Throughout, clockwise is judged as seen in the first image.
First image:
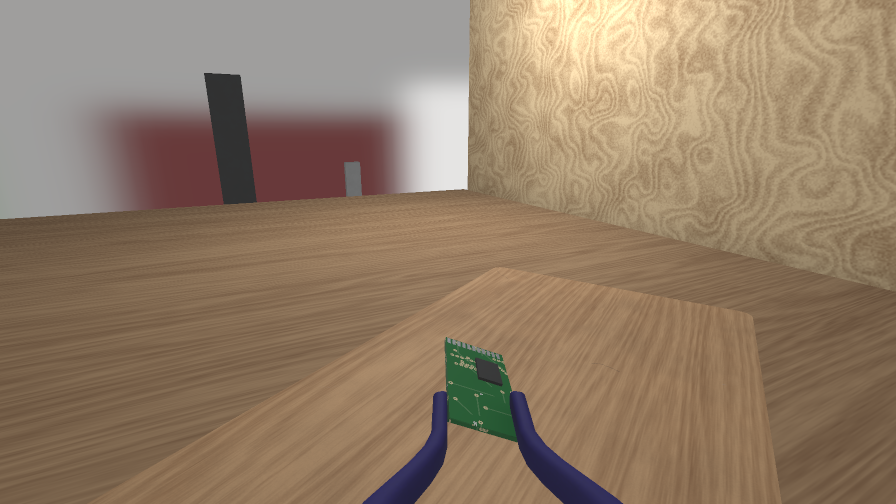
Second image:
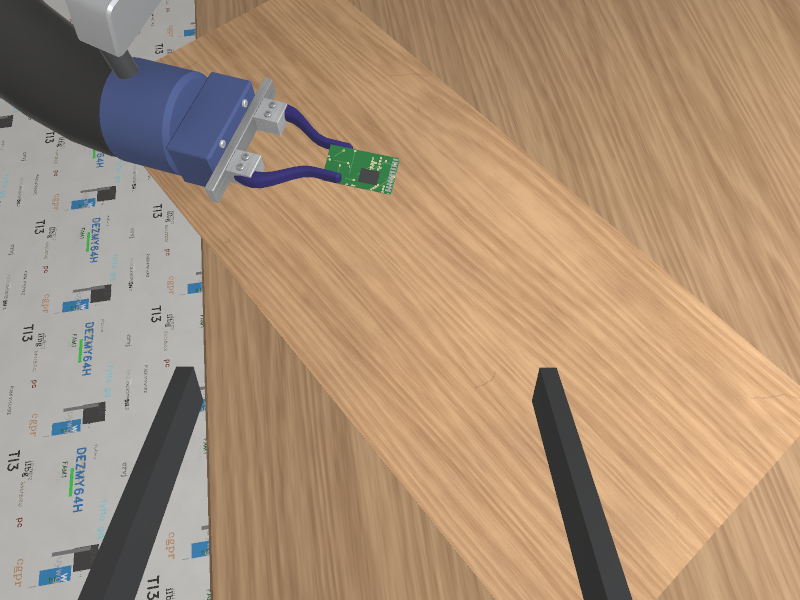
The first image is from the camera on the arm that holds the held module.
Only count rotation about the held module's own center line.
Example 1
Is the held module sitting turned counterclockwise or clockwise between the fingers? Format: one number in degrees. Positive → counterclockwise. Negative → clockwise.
-20.8
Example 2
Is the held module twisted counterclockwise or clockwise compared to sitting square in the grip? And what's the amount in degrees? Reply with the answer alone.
clockwise, 20.8 degrees
